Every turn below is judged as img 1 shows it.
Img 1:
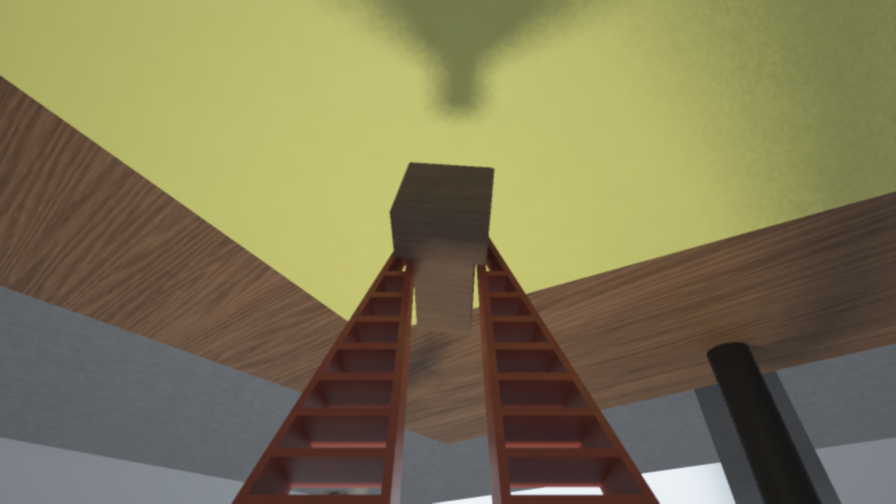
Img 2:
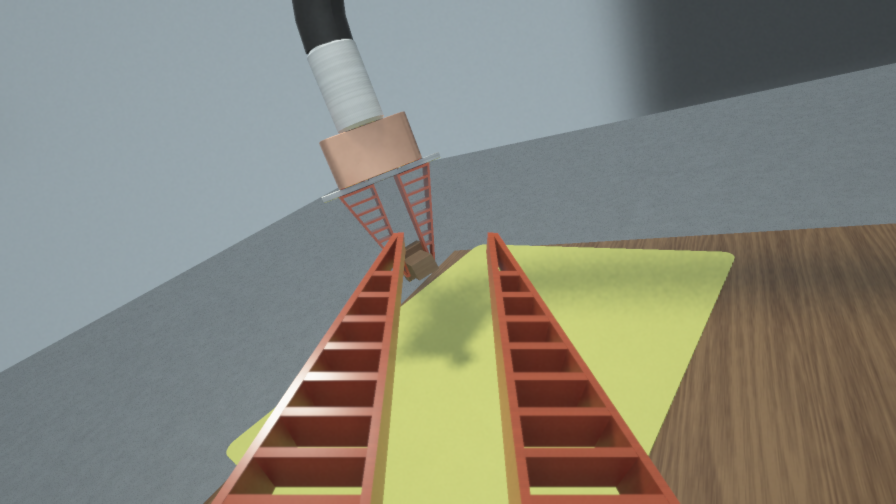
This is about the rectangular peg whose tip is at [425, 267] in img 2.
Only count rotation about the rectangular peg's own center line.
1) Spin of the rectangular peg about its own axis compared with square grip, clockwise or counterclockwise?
Clockwise
